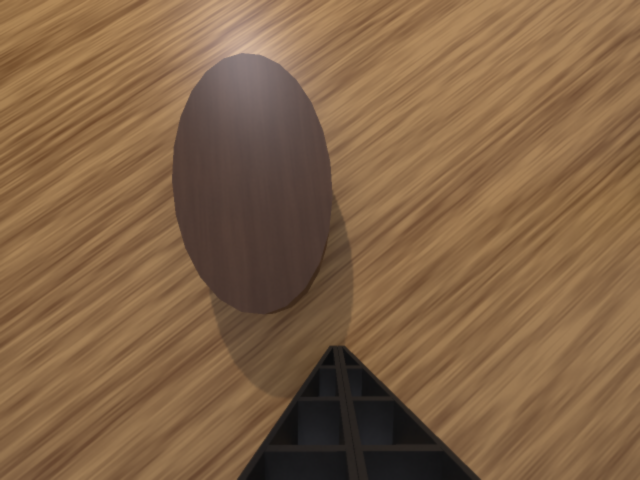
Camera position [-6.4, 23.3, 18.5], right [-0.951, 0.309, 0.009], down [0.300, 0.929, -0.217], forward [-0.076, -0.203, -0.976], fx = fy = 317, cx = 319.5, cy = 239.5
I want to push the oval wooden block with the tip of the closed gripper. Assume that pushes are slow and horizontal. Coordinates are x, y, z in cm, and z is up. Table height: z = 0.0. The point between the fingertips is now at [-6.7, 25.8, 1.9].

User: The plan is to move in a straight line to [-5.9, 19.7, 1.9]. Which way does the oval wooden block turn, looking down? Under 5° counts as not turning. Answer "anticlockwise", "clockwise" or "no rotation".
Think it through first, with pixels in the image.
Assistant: The push goes from [337, 359] to [286, 247].
In the image, it goes mostly up.
The center of mass is at [258, 185].
The push's line passes through the center of mass.
Pushing up, through the center of mass, slides it with almost no turn.
Answer: no rotation
